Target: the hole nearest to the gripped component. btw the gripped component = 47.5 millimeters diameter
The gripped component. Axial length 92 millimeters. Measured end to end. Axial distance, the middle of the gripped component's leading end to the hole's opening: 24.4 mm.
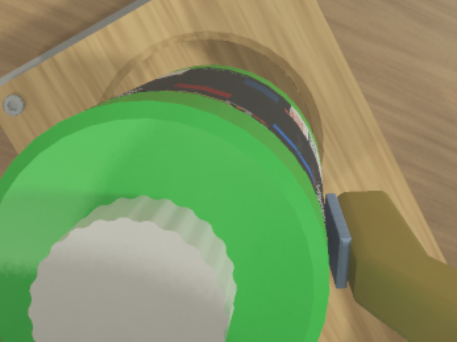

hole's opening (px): (206, 150)
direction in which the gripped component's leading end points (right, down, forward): [0.14, -0.22, 0.96]
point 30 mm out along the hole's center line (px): (213, 173)
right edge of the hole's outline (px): (315, 150)
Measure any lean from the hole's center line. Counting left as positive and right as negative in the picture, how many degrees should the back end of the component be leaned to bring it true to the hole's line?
-9°
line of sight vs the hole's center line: 10 deg
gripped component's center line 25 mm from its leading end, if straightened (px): (218, 197)
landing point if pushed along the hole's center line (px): (207, 154)
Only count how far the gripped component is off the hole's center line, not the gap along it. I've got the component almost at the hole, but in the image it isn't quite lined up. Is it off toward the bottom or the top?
bottom
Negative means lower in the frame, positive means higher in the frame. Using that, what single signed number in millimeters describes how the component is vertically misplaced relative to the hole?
-1 mm
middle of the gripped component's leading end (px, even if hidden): (211, 172)
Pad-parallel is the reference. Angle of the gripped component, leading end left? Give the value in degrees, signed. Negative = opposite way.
-9
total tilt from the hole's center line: 9 deg
